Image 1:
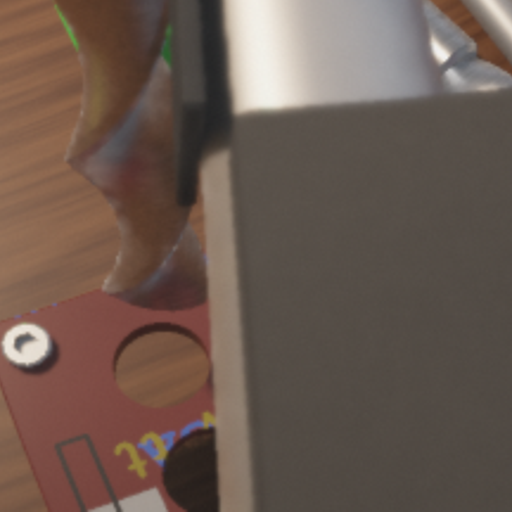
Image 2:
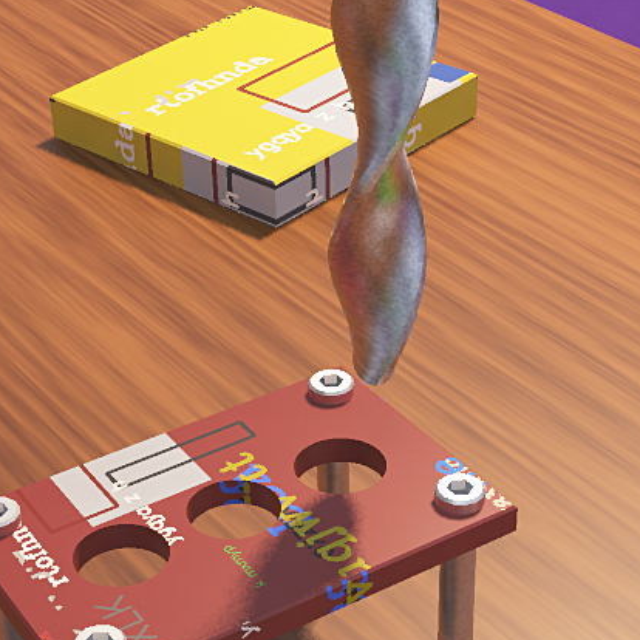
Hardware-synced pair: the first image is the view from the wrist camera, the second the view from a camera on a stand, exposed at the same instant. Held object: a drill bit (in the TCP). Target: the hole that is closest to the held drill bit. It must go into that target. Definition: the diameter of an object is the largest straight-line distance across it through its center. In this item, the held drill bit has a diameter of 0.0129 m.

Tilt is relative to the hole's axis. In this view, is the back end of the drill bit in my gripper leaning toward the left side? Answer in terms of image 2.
No
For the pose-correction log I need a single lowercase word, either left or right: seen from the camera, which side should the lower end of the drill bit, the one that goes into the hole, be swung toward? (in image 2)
right
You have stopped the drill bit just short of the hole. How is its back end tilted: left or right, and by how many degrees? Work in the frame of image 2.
Right, 2°
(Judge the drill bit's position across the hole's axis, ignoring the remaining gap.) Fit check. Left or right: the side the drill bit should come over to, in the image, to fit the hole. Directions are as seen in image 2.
Left
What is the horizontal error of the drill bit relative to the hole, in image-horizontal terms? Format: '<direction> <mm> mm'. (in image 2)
right 5 mm
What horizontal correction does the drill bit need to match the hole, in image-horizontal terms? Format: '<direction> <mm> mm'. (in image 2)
left 5 mm
